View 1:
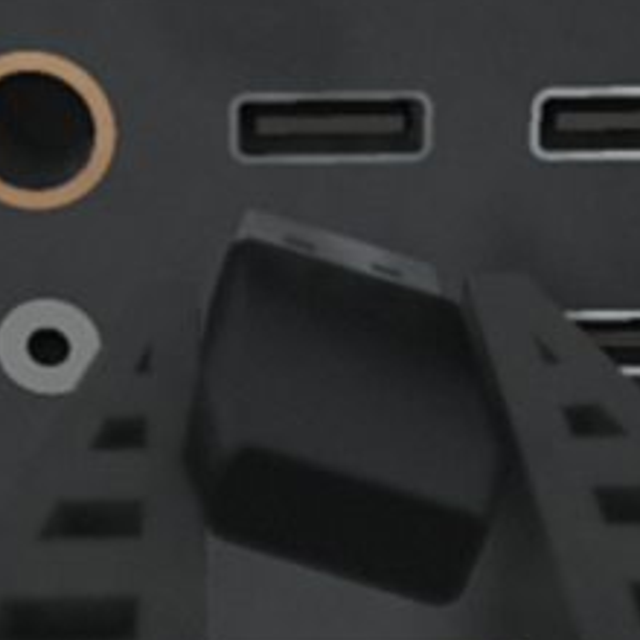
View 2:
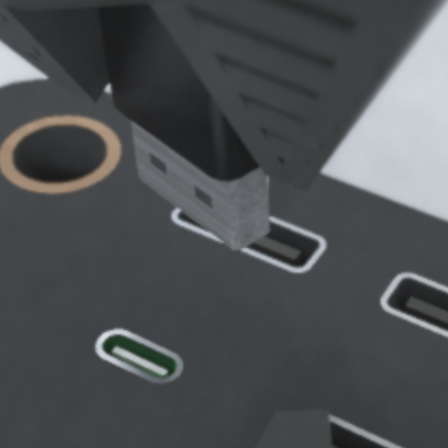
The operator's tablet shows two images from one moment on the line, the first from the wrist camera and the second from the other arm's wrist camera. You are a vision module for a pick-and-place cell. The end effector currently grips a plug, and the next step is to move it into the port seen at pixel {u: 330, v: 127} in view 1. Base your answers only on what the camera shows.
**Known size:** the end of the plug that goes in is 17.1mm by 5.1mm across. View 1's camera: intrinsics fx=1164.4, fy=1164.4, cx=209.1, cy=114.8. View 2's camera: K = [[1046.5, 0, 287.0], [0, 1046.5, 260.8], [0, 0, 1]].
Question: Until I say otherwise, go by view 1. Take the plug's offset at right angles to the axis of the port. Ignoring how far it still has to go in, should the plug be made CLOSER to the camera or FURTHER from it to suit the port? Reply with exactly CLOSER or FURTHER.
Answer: CLOSER
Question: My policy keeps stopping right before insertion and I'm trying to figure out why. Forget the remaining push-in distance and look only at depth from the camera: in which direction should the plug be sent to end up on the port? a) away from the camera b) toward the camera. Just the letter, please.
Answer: b
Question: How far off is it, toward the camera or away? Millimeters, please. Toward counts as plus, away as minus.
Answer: -8.6 mm
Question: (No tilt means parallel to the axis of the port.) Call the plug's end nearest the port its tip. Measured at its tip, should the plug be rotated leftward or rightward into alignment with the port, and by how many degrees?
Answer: Leftward, 3°
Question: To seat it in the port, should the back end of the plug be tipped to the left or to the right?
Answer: right
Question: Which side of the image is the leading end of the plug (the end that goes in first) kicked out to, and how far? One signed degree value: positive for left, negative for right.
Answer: -3°
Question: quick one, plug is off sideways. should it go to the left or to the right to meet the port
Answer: to the right
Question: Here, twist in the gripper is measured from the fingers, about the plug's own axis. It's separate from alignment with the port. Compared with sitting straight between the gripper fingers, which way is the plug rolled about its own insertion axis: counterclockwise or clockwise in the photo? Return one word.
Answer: clockwise
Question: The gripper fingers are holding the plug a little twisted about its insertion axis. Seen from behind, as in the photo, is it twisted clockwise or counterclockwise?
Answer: Clockwise
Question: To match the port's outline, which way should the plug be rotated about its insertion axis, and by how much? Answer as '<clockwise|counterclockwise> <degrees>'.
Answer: counterclockwise 18
